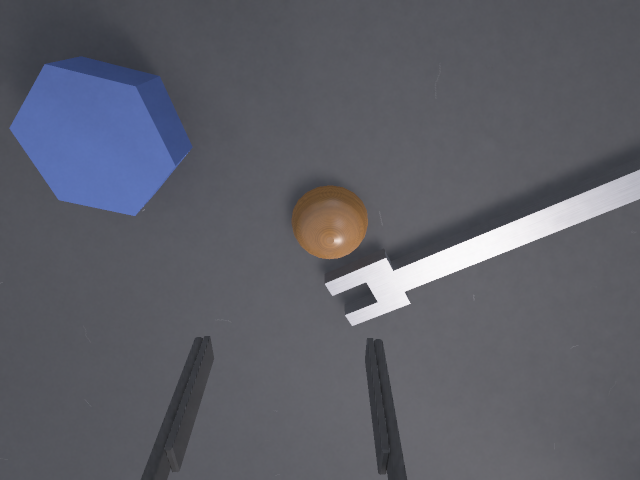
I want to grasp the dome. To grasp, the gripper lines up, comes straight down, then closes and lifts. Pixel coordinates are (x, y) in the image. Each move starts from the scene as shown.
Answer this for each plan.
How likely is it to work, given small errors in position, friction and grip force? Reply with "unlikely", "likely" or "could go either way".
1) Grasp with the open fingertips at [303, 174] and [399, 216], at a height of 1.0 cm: unlikely
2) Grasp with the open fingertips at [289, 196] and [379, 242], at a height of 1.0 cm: could go either way
